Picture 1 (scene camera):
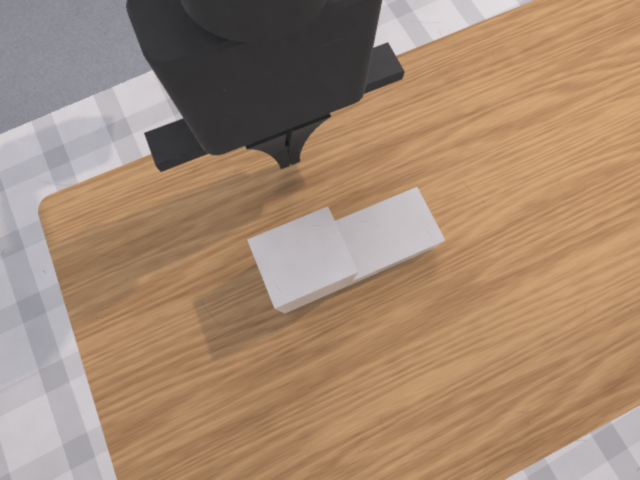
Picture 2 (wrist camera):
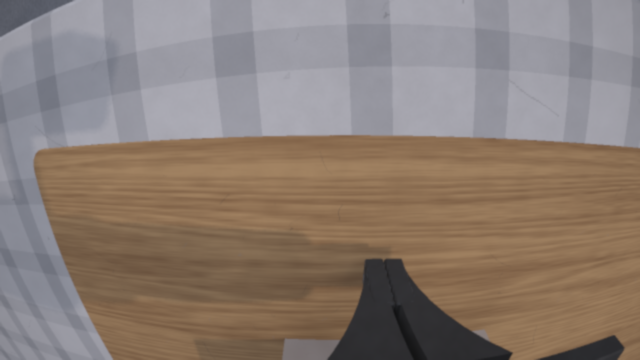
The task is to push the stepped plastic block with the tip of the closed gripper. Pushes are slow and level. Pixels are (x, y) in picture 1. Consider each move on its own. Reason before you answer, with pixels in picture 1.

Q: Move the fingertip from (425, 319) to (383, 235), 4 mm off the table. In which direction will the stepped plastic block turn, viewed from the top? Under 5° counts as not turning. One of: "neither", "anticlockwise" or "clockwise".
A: Center of mass: (332, 254)
Looking along the push, its line passes 31 mm right of the center of mass.
Pushing on the right turns it counterclockwise.
Answer: anticlockwise

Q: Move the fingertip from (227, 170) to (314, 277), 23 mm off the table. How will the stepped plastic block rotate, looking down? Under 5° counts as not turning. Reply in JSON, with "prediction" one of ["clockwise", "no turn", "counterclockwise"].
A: Center of mass: (332, 254)
Looking along the push, its line passes 14 mm right of the center of mass.
Pushing on the right turns it counterclockwise.
Answer: {"prediction": "counterclockwise"}

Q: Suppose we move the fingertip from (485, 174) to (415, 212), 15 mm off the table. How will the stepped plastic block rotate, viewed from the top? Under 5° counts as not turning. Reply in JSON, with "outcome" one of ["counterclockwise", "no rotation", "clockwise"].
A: Center of mass: (332, 254)
Looking along the push, its line passes 1 mm left of the center of mass.
That leaves almost no lever to turn it.
Answer: {"outcome": "no rotation"}

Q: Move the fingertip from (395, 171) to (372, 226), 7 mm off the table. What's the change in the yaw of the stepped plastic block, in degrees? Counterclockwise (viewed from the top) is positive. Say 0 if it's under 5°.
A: Center of mass: (332, 254)
Looking along the push, its line passes 13 mm left of the center of mass.
Pushing on the left turns it clockwise.
Answer: -16

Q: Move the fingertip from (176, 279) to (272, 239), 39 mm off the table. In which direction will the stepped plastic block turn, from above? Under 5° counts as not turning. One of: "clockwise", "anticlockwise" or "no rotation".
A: Center of mass: (332, 254)
Looking along the push, its line passes 13 mm left of the center of mass.
Pushing on the left turns it clockwise.
Answer: clockwise
